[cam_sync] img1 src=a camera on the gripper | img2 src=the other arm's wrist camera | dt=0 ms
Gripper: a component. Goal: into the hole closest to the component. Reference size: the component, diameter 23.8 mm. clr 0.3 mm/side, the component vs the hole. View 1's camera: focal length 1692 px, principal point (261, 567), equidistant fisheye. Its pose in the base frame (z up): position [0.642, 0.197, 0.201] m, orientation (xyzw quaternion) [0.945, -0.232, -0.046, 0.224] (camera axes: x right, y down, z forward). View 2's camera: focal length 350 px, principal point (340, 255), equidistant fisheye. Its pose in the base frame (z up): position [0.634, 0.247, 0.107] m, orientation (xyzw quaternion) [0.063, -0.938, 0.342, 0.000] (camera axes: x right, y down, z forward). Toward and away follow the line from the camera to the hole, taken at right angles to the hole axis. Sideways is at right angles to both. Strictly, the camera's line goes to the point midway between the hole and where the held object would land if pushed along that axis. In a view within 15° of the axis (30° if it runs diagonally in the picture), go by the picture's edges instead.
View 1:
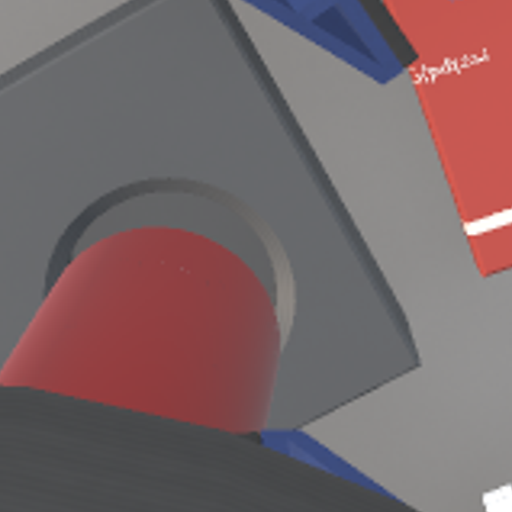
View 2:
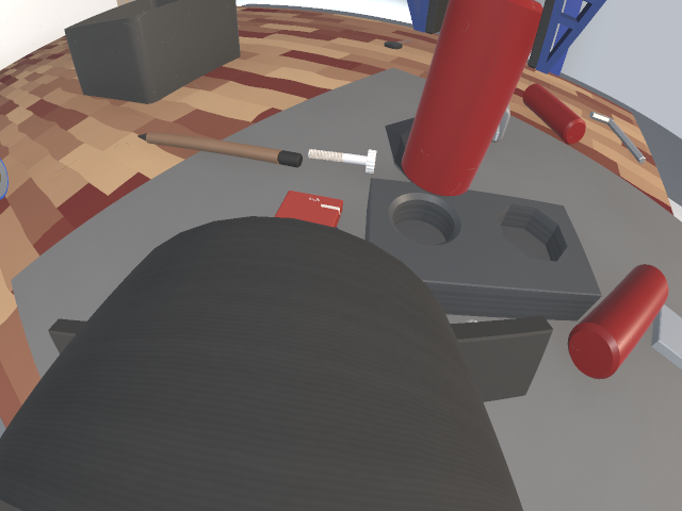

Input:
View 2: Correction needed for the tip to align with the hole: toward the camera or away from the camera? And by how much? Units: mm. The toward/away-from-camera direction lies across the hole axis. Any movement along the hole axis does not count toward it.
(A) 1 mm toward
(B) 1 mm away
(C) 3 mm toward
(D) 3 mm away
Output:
D

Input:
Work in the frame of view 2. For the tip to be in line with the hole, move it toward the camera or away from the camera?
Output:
Away

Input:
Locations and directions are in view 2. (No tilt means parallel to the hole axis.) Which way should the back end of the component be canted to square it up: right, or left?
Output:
It should be canted left.

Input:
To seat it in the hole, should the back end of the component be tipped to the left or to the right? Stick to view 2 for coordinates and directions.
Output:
left

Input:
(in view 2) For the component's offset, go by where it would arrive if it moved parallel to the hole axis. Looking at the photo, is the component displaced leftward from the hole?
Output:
Yes

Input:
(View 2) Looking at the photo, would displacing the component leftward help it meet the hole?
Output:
No

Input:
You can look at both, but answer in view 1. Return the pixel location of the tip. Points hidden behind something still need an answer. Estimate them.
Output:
(163, 335)

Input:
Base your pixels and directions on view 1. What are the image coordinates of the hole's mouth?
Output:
(169, 300)

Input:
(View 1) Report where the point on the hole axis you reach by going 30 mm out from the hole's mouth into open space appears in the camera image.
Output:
(158, 393)

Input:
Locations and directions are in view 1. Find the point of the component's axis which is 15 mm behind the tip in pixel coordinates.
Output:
(141, 389)

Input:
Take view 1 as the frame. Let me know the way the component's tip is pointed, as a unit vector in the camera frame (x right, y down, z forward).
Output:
[0.08, -0.46, 0.89]

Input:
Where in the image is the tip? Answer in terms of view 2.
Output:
(434, 175)

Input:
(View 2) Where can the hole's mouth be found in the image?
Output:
(425, 217)

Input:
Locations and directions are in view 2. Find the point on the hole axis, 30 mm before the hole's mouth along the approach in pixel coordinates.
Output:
(444, 150)

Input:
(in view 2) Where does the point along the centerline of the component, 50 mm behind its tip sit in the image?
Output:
(488, 33)

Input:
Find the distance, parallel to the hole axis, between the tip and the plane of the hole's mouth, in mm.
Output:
21 mm

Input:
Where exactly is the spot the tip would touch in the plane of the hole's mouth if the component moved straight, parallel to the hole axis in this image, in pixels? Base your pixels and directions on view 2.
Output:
(421, 221)

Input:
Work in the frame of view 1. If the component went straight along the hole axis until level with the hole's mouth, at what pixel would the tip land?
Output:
(169, 275)

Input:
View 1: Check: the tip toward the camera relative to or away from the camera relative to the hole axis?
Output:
Toward
